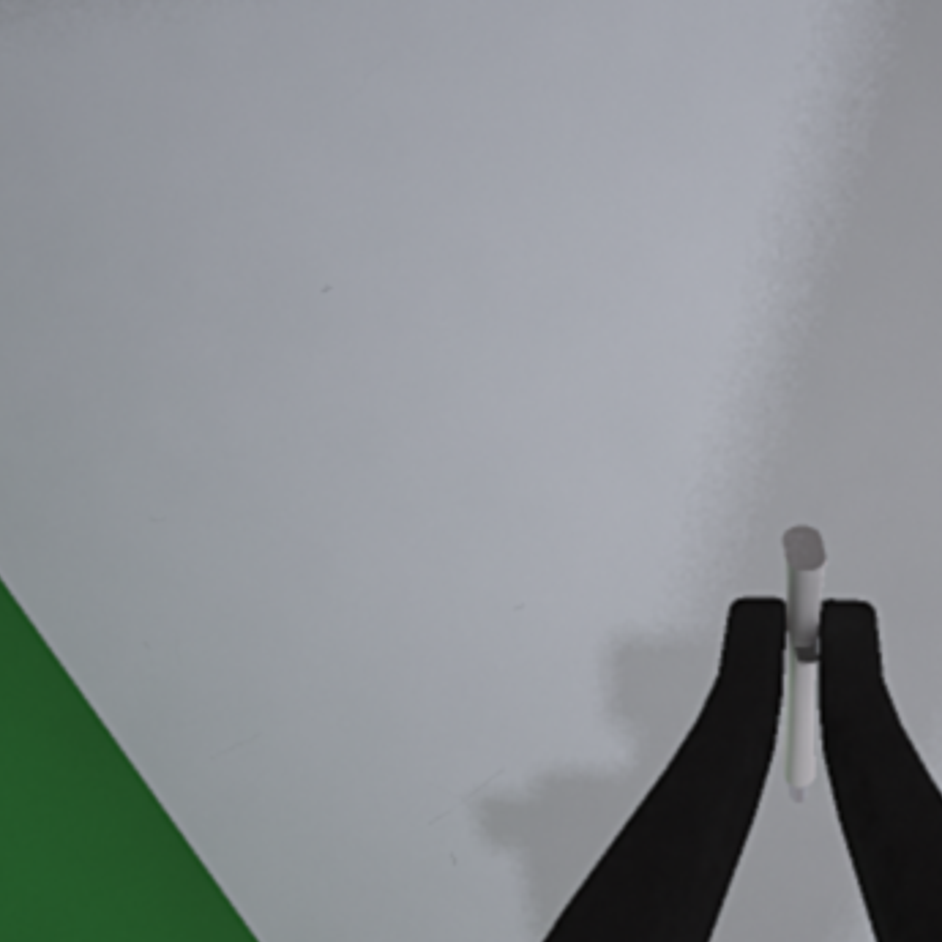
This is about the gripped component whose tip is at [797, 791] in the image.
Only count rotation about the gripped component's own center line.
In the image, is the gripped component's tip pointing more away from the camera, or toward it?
Away
